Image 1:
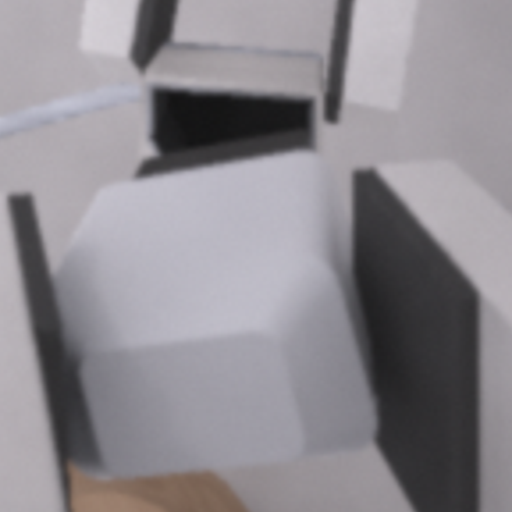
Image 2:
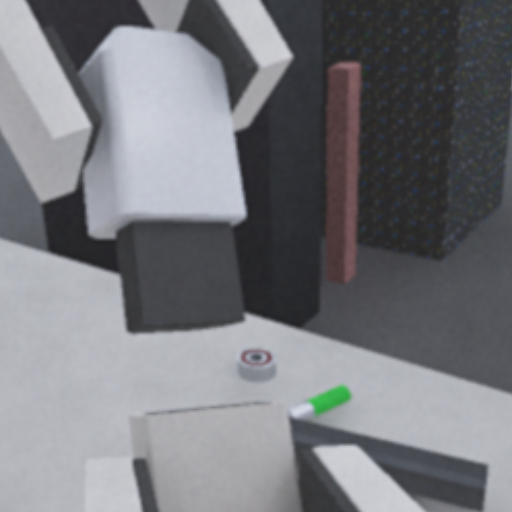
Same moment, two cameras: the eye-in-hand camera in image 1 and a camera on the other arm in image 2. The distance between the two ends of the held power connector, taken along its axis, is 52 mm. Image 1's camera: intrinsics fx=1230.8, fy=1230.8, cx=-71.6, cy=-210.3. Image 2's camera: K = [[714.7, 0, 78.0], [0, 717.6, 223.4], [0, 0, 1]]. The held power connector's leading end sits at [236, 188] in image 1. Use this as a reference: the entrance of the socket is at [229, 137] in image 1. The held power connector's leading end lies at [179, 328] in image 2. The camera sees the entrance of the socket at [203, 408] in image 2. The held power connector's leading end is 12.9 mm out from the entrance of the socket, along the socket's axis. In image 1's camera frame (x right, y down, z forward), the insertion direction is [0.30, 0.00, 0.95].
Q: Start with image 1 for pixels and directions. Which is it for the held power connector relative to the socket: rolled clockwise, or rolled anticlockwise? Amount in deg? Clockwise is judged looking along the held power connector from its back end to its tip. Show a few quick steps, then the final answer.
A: Across its tip, its midline runs from [155, 202] to [320, 174]
Matched to the socket, that would run from [152, 179] to [323, 198]
So it's rolled about 16° anticlockwise
So: Anticlockwise, 16°
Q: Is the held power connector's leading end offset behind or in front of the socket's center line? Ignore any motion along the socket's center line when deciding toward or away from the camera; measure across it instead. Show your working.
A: Image 1: tip at [236, 188], socket at [229, 137]
Image 2: tip at [179, 328], socket at [203, 408]
Let g be the gap along the axis, d the offset away from image 1's camera, and s the offset to the right in image 1
s ≈ 2.1 mm
In image 1 it looks 5.2 mm out along the axis: 0.27 g + 0.96 d - 0.02 s = 5.2
In image 2 it looks 12.9 mm out along the axis: 1.0 g + 0.03 d = 12.9
Solving: g = 12.8 mm, d = 1.8 mm
So: Behind
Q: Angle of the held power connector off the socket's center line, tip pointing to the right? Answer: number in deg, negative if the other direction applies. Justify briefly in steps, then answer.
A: Tip at [236, 188]
50 mm back along its center line: [191, 394]
If it were straight, that would be at [191, 394]
The difference has a component of 0.0 px to the left
At about 14.17 px/mm, that's 0.0 / 14.17 = 0.0 mm
Its back end leans asin(0.0 / 50) = 0° that way
So: 0
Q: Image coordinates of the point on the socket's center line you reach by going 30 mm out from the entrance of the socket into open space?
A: [208, 217]
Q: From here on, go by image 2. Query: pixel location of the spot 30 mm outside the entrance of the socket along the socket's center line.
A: [180, 224]
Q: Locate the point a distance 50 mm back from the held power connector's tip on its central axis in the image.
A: [145, 52]
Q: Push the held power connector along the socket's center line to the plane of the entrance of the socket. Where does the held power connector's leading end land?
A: [189, 409]
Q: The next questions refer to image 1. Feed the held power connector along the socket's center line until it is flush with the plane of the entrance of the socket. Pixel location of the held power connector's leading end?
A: [243, 156]
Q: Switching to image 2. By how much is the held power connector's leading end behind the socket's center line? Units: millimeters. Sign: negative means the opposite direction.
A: 1.7
